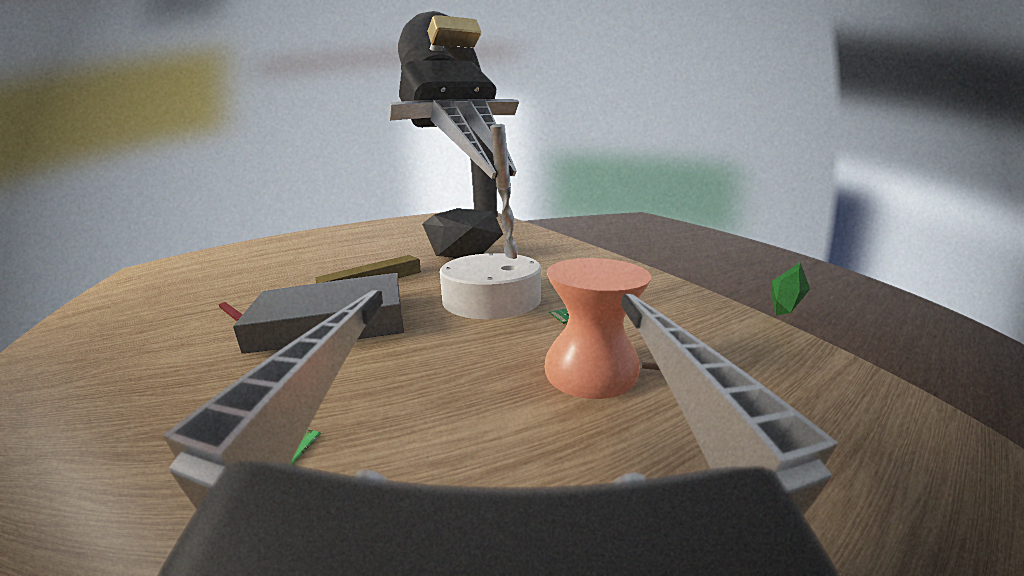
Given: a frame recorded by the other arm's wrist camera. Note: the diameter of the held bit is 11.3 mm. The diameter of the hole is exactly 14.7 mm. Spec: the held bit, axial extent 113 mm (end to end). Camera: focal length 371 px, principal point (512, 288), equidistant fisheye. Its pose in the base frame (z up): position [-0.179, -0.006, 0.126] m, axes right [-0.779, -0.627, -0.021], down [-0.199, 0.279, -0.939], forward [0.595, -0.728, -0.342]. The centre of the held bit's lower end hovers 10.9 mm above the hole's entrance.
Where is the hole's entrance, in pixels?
(509, 267)
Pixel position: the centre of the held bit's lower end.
(511, 256)
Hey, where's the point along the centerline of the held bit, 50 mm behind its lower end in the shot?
(505, 202)
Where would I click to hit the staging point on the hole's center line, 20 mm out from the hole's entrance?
(508, 245)
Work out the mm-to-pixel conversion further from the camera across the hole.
0.3
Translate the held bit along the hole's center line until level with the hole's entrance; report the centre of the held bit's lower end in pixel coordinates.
(511, 269)
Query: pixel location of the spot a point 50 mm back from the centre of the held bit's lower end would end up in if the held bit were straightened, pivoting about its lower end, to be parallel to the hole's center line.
(510, 198)
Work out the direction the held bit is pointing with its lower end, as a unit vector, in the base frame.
[0.08, -0.21, -0.97]
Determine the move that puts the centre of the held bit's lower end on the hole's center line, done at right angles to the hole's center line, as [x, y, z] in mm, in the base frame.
[4.0, -1.5, 0.0]
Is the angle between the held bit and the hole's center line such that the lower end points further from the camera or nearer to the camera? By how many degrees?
further, 12°
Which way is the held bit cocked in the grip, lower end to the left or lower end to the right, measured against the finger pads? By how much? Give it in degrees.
right, 8°
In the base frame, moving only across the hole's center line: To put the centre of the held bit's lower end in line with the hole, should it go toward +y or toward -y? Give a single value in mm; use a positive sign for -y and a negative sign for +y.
1.5
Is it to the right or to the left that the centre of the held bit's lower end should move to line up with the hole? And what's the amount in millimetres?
left, 2.1 mm
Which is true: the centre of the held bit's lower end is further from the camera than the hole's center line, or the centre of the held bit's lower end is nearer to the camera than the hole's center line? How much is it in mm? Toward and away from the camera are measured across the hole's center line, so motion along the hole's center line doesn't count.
Hard to tell from this view: probably between 10.0 mm nearer and 3.0 mm further. I'd look again from closer, or from another side.
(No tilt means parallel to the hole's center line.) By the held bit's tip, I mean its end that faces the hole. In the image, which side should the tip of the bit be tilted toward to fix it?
Left
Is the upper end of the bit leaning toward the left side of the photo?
Yes
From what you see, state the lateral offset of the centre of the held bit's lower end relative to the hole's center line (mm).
4.3 mm
